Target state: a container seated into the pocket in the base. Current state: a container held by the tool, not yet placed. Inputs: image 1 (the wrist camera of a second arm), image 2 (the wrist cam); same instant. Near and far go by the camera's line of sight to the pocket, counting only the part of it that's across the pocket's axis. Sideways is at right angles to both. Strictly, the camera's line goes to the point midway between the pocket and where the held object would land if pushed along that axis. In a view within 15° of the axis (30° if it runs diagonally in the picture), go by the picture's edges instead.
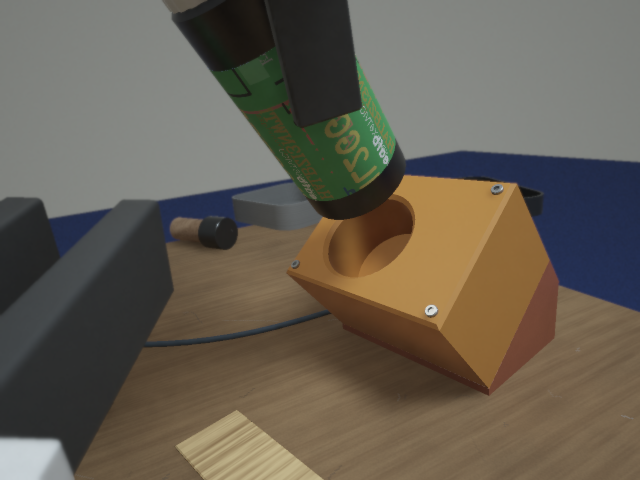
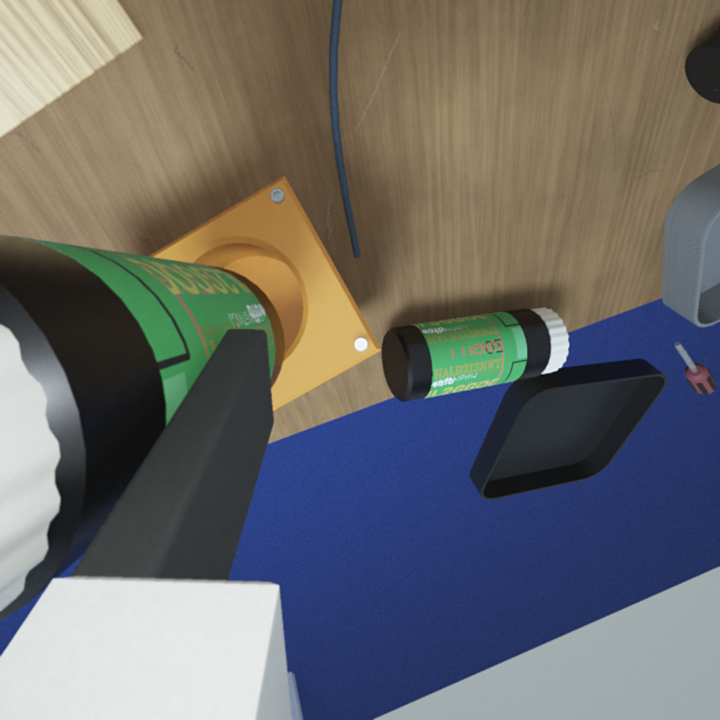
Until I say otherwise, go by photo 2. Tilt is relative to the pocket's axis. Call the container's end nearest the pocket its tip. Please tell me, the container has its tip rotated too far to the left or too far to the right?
Too far to the right.

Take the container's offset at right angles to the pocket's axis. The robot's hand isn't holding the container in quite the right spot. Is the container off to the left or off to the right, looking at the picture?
It's off to the left.

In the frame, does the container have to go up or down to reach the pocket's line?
It has to go up in the frame.

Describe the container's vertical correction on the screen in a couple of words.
Move it up

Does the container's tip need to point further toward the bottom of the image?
Yes

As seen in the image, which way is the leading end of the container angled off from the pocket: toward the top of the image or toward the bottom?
top

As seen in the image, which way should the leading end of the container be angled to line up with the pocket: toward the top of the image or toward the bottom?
bottom
